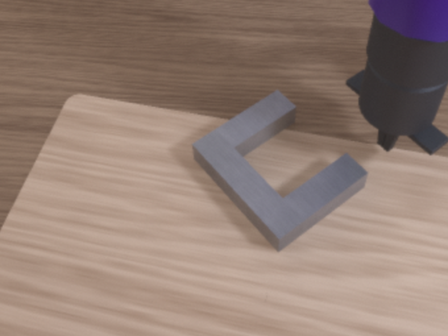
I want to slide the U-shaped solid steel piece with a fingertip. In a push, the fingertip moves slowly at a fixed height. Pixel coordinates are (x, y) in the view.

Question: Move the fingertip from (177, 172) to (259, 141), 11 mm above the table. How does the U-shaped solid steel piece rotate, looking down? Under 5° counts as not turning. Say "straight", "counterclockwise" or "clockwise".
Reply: clockwise
